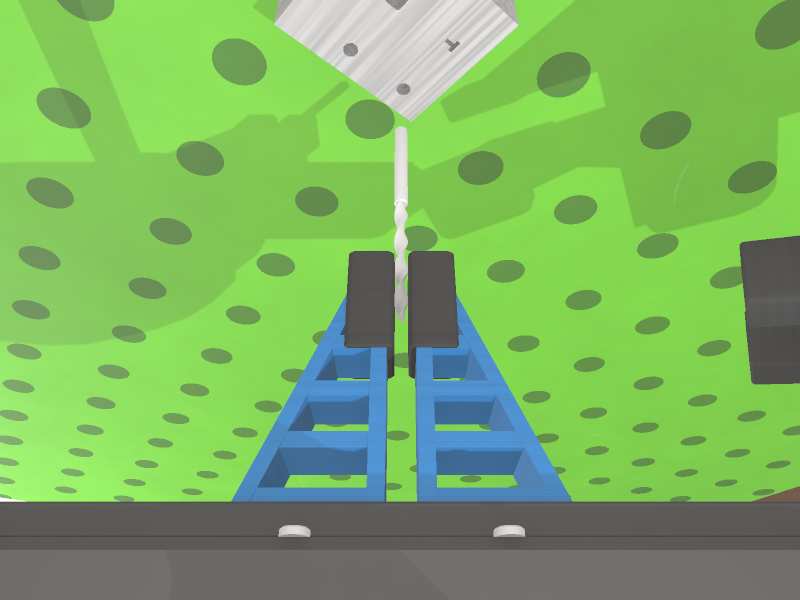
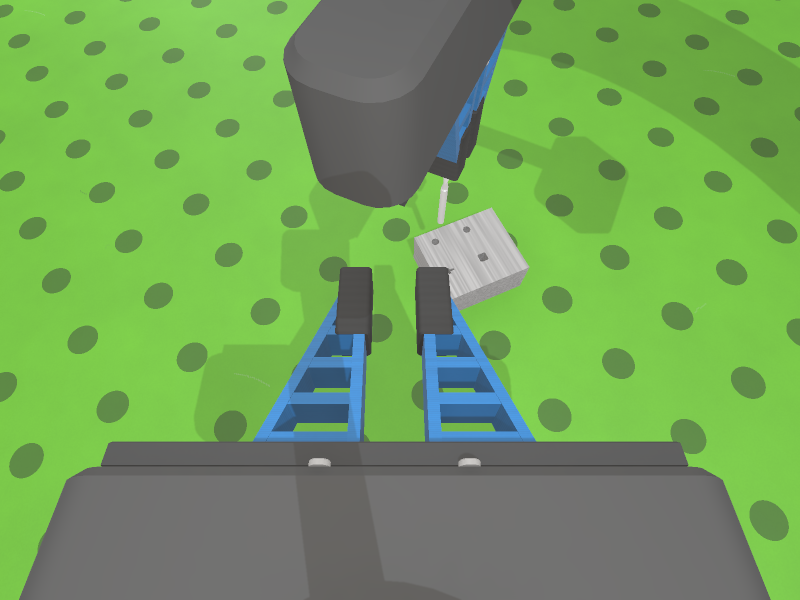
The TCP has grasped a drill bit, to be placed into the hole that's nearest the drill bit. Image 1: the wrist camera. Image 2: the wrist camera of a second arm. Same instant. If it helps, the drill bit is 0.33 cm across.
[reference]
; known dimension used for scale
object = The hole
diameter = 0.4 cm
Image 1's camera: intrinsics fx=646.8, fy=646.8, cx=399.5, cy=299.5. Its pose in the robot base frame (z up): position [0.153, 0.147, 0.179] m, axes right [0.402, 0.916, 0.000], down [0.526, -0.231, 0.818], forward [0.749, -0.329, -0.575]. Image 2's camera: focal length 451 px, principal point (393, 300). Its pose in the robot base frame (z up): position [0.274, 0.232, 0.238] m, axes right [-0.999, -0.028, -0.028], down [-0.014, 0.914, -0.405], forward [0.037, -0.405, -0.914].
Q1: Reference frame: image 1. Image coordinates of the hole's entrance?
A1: (403, 89)
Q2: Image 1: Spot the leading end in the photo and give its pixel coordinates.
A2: (401, 130)
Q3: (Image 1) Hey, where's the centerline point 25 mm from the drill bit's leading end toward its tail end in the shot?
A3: (401, 198)
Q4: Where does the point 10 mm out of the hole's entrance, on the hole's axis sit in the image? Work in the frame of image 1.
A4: (403, 111)
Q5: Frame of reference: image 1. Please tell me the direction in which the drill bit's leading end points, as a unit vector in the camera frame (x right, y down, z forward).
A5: [0.00, -0.82, 0.57]
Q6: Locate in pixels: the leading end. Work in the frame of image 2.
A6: (440, 221)
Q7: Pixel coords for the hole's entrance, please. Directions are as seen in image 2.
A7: (435, 241)
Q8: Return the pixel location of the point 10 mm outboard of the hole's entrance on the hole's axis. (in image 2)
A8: (436, 231)
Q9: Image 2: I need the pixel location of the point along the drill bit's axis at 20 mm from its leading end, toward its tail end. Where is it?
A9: (443, 197)
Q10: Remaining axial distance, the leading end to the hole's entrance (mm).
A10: 19 mm
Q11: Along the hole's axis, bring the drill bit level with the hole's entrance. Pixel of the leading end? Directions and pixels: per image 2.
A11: (438, 241)
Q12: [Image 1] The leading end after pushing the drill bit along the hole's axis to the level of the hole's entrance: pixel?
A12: (400, 85)
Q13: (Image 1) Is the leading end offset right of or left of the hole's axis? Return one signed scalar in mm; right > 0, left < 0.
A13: -1
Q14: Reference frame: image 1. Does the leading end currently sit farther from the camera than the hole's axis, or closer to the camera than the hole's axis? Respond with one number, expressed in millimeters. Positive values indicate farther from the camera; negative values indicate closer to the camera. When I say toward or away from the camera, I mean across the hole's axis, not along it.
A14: -1
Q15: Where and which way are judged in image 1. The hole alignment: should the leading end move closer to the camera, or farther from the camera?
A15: Farther
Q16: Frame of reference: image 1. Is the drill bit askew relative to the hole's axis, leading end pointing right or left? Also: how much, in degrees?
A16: 0 degrees
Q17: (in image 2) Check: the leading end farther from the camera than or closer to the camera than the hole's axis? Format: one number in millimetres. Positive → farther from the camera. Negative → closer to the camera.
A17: 0
